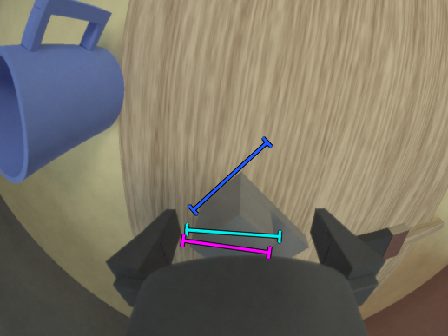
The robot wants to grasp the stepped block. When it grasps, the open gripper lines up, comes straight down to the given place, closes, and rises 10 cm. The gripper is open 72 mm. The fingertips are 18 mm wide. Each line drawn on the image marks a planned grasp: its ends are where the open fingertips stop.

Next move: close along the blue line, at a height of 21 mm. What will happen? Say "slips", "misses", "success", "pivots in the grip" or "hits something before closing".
hits something before closing
